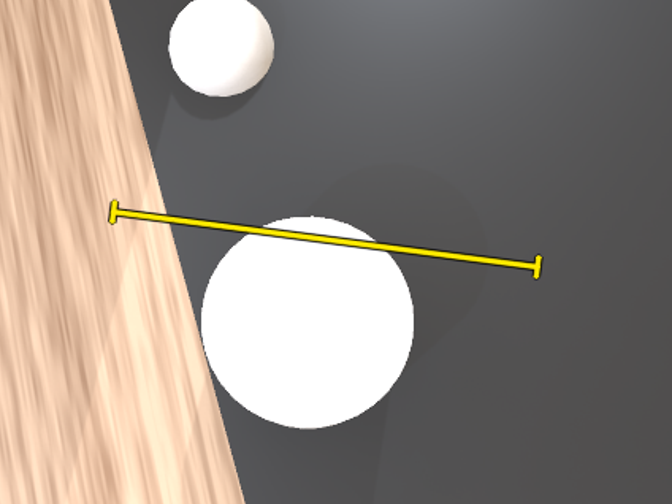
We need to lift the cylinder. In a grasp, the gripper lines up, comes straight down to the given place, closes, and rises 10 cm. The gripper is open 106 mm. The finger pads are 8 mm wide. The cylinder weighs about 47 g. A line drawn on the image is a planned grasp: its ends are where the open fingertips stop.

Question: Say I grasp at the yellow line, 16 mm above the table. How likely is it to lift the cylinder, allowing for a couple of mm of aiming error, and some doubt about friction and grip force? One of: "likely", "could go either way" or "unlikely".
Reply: unlikely
